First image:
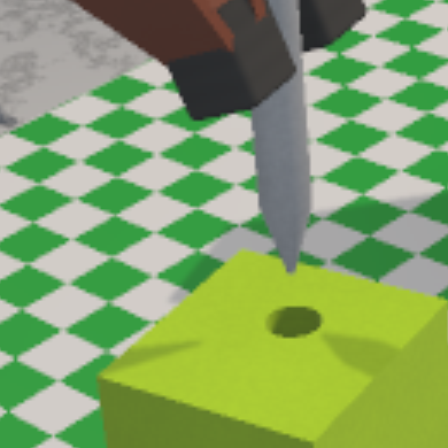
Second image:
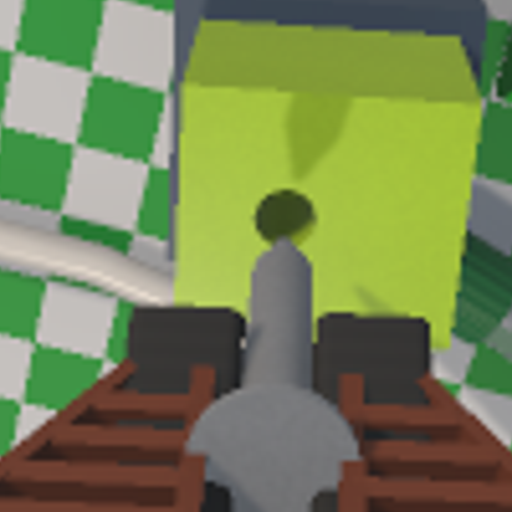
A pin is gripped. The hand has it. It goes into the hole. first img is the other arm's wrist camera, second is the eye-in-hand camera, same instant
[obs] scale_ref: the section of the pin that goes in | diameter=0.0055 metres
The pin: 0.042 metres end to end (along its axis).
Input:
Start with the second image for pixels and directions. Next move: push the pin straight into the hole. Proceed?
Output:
Yes. It's lined up and straight, so push it straight in.
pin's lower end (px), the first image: (291, 272)
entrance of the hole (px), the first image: (293, 321)
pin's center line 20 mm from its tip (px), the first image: (277, 101)
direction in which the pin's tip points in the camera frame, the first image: [0.12, 0.87, 0.48]
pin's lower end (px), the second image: (284, 240)
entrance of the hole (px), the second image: (285, 219)
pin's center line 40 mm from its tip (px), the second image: (273, 453)
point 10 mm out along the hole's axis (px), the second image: (283, 258)
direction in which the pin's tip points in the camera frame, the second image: [0.04, -0.48, 0.88]
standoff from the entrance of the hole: 6.2 mm
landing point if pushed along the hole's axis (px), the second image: (285, 217)
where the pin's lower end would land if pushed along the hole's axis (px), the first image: (295, 322)
